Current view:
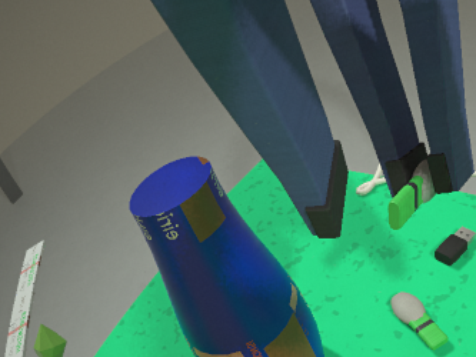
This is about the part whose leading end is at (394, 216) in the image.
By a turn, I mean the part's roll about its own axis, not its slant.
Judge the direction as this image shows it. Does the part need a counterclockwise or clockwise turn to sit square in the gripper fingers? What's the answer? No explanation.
Counterclockwise

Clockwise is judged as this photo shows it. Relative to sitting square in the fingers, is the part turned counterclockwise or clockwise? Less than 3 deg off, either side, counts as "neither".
Clockwise

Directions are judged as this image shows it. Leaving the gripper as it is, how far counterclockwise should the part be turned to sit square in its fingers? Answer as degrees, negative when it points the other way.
15
